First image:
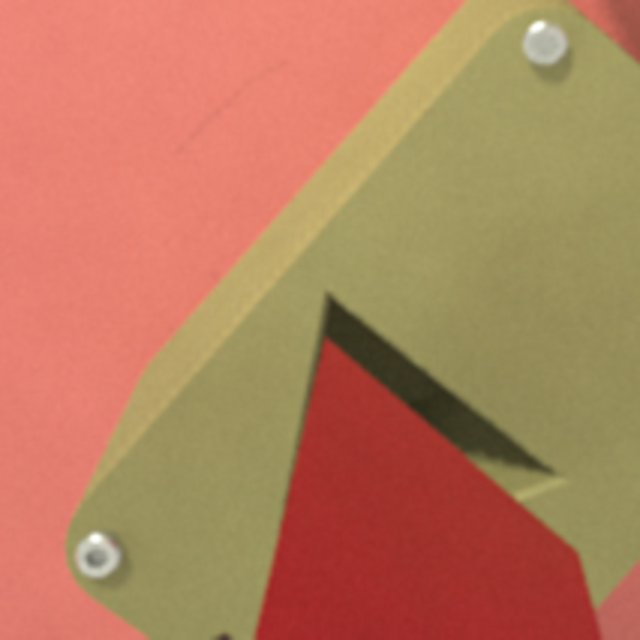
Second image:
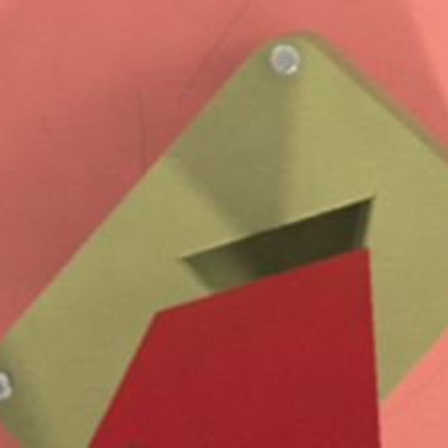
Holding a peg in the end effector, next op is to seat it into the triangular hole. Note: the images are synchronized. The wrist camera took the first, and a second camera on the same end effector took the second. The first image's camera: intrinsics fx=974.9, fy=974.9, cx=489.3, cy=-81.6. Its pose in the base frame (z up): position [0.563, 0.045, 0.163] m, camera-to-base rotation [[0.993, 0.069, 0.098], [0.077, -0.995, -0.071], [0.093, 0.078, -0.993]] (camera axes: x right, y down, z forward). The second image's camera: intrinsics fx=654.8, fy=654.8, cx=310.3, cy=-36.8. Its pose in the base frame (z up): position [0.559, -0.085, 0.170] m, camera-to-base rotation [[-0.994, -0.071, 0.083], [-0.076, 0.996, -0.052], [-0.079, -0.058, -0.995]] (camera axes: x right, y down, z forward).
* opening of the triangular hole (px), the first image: [388, 457]
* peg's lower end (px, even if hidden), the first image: [389, 516]
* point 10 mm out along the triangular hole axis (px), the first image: [387, 512]
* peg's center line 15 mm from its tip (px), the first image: [384, 607]
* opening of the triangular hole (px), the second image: [293, 286]
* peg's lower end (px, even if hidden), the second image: [283, 335]
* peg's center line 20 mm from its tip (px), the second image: [268, 428]
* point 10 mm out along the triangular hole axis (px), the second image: [287, 311]
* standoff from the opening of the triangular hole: 14 mm
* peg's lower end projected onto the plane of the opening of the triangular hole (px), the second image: [292, 298]
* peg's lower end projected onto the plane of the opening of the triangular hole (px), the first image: [390, 441]
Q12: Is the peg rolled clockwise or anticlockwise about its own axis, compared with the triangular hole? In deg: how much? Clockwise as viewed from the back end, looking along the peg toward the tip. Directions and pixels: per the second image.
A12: 0°
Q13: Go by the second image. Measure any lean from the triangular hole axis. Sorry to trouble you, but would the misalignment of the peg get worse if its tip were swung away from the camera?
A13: No
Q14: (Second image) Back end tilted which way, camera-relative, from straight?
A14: Away from the camera.
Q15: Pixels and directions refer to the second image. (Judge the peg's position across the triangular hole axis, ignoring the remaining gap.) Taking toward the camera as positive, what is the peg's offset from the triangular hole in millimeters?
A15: -2 mm
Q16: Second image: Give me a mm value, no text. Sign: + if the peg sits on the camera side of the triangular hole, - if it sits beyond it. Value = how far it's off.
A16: -2
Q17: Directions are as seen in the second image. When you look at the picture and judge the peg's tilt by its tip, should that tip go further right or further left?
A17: The tip should go further right.
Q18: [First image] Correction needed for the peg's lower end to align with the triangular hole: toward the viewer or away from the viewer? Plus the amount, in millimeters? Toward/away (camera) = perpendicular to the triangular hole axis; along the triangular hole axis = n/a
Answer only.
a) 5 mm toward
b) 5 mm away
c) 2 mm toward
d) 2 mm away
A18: d
